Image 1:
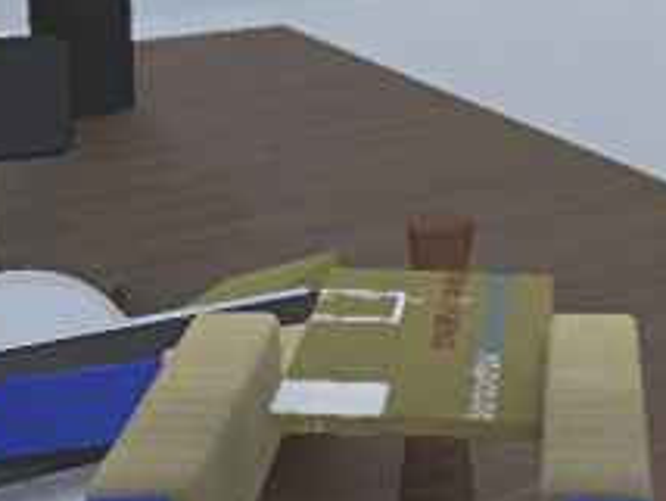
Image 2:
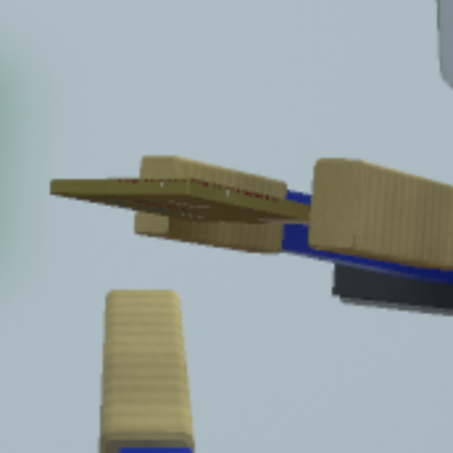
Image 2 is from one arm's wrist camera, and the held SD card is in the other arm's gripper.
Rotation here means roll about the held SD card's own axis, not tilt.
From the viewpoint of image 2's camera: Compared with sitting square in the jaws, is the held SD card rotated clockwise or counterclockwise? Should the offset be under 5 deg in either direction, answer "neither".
neither

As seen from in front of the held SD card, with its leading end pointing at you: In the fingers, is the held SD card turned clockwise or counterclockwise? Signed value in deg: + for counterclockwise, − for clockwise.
2.0
